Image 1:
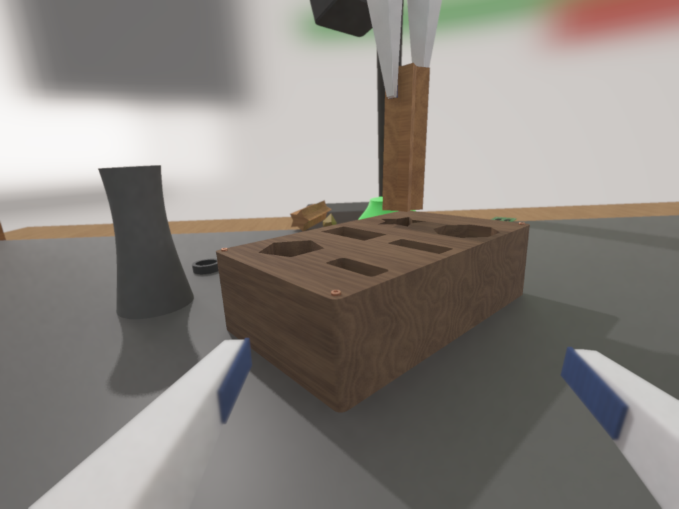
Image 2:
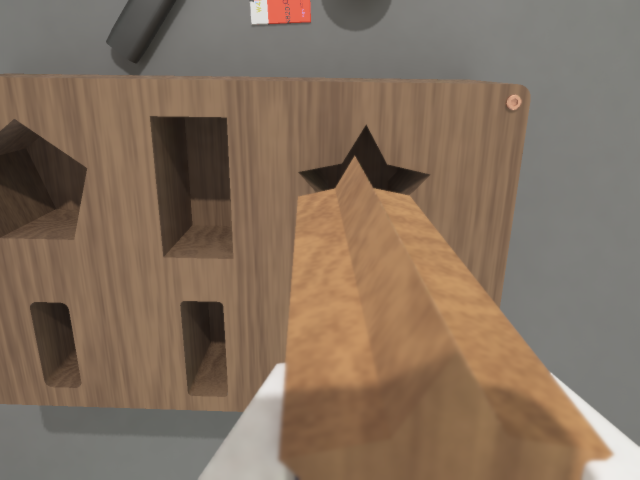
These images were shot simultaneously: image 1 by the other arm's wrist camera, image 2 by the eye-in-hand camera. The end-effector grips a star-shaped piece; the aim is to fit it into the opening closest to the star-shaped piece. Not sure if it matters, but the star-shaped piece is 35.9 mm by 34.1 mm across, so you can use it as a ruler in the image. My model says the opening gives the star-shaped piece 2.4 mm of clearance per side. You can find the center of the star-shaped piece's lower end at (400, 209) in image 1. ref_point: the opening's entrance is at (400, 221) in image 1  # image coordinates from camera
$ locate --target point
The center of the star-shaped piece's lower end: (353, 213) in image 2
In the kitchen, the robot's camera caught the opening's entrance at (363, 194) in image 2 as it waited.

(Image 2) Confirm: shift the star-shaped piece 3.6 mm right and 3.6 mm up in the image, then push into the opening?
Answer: Not yet. Swing the star-shaped piece's rear end 3.0 degrees left, pivoting on its tip. Then make that move, and slide it straight in.
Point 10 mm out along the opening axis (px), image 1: (400, 210)
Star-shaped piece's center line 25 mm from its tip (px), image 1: (401, 180)
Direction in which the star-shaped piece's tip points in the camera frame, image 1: [0.00, 0.97, 0.24]
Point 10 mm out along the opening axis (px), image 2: (364, 201)
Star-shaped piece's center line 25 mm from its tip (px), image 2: (361, 238)
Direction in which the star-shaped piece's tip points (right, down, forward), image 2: [-0.02, -0.33, 0.94]
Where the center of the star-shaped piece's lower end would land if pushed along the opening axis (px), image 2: (352, 204)
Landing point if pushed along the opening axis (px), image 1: (400, 222)

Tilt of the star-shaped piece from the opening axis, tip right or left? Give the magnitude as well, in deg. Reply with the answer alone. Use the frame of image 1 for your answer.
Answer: 1.8 degrees left
